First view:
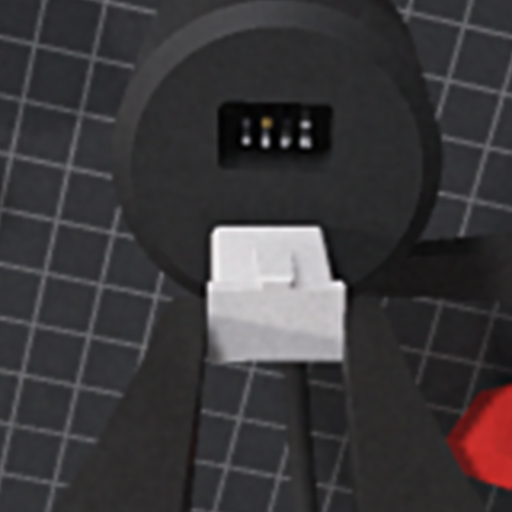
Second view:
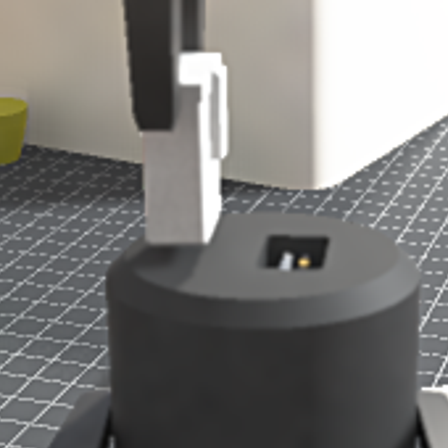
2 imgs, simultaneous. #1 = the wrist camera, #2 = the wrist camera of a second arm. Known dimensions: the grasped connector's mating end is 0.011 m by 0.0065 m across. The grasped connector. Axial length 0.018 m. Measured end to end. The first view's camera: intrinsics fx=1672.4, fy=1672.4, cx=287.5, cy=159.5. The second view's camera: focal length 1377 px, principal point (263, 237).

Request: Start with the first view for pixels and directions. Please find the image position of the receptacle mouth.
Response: (275, 137)
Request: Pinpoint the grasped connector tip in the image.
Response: (267, 256)
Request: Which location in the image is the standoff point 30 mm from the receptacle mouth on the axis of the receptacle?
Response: (273, 239)
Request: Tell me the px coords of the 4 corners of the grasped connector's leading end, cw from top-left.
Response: (213, 226), (321, 226), (320, 286), (213, 286)
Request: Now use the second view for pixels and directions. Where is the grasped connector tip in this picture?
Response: (184, 227)
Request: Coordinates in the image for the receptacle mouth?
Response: (293, 251)
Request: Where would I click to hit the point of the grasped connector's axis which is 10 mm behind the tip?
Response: (181, 139)
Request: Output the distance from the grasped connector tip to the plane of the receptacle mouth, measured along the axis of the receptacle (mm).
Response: 2.3
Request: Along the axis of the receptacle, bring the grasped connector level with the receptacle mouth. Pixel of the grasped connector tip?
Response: (184, 247)
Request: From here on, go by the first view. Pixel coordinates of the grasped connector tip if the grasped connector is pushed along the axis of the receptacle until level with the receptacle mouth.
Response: (267, 248)
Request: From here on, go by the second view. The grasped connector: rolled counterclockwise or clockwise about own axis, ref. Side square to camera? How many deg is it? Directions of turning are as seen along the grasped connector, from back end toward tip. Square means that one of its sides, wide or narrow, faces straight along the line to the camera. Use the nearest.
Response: 10 deg clockwise
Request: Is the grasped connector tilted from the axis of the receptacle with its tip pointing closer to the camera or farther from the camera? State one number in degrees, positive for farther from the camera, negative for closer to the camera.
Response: +3
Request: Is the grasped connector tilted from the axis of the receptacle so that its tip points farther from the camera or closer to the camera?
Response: farther
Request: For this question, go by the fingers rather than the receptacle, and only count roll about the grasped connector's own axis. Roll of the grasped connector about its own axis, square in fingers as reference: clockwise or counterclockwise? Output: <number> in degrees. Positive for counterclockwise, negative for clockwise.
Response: 0
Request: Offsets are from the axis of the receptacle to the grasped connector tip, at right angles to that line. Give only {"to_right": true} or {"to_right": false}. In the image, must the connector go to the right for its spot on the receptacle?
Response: {"to_right": true}
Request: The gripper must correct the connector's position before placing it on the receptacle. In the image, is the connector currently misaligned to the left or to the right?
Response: To the left
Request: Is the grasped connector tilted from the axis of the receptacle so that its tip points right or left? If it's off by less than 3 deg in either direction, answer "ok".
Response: ok
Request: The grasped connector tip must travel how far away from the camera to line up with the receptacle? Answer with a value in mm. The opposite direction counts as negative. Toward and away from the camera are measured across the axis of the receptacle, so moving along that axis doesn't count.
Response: -2.2
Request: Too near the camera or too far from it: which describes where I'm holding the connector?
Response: Too far from it.
